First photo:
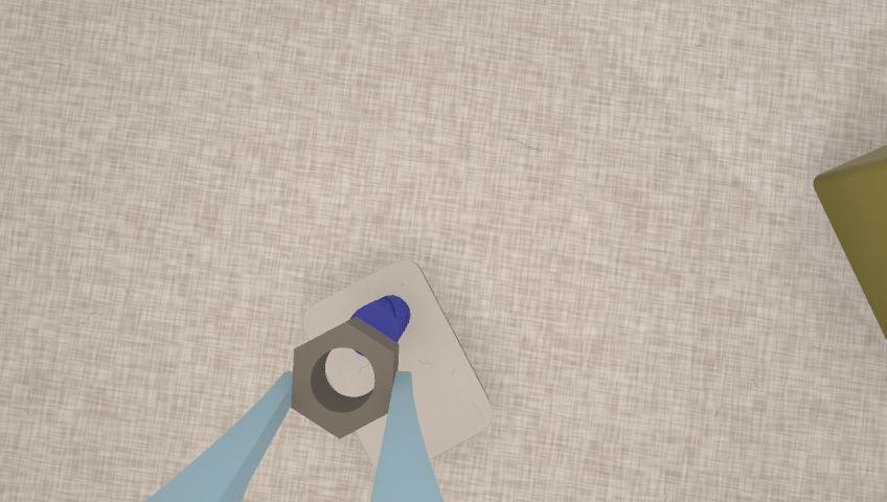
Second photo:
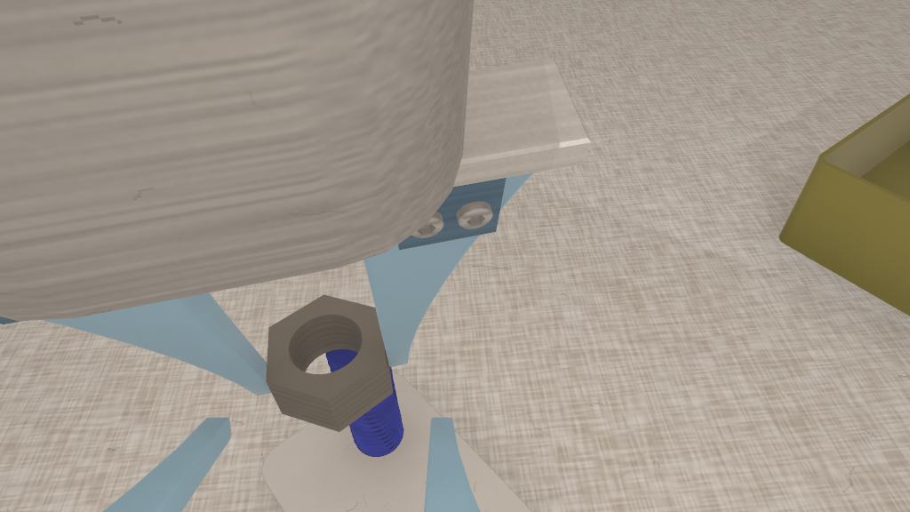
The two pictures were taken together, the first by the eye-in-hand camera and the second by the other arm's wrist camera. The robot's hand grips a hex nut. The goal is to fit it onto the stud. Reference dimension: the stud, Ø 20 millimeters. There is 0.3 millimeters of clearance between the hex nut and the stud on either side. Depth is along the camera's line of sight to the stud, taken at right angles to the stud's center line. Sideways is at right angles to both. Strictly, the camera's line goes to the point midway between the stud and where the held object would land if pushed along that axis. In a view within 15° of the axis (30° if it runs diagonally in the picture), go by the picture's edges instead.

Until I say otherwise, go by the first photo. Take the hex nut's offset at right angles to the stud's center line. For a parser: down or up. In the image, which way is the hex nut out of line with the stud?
down
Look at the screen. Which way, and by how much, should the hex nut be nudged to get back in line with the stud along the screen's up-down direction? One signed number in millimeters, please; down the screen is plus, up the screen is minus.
-13 mm
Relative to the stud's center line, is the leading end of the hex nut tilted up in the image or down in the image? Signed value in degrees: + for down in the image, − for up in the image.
0.3
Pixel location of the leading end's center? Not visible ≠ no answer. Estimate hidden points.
(353, 367)
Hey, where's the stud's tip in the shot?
(372, 331)
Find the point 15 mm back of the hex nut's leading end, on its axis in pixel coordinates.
(344, 378)
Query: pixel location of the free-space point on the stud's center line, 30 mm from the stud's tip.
(356, 346)
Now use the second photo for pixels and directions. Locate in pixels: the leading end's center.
(336, 377)
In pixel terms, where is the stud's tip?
(354, 342)
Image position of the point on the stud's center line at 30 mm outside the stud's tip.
(338, 278)
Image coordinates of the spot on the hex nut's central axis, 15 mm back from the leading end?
(327, 347)
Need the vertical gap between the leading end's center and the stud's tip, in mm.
2 mm
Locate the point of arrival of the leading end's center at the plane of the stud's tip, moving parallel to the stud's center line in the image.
(337, 379)
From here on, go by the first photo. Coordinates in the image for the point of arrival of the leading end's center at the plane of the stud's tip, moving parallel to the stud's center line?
(354, 367)
